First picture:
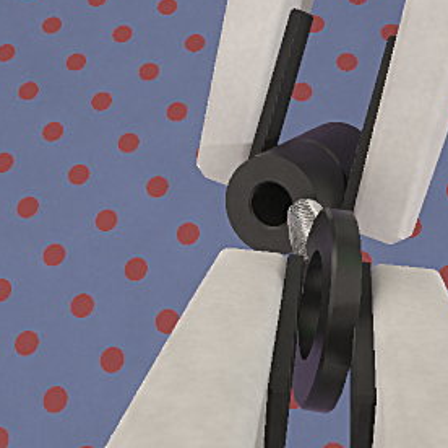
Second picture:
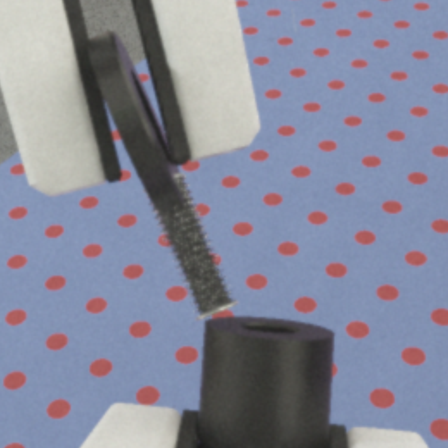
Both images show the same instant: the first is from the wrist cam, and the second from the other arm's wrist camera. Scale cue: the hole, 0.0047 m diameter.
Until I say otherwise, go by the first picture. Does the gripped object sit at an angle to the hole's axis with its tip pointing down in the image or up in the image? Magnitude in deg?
Up, 11 degrees
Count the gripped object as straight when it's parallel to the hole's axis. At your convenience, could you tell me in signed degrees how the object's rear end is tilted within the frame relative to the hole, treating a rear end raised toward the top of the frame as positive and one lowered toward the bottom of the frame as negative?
-11°
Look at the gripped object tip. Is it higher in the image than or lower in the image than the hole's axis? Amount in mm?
Lower, 0.4 mm
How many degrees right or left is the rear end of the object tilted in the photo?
25° right.
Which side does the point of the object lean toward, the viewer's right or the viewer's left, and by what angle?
The viewer's left, 25°
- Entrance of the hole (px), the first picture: (270, 205)
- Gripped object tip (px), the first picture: (305, 215)
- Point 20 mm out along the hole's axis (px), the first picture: (185, 258)
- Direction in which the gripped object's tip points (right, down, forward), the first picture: [-0.03, -0.21, 0.98]
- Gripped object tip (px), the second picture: (217, 312)
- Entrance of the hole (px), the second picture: (269, 327)
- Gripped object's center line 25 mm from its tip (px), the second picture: (106, 43)
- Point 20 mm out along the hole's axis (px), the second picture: (283, 87)
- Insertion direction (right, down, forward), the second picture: [-0.07, 0.99, -0.07]
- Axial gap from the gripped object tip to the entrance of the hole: 0.9 mm
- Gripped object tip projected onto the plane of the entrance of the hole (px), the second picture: (217, 324)
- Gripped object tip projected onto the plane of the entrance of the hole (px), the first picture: (308, 213)
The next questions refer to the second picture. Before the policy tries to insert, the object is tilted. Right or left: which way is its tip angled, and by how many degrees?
Right, 27 degrees
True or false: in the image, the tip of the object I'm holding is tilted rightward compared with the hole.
True
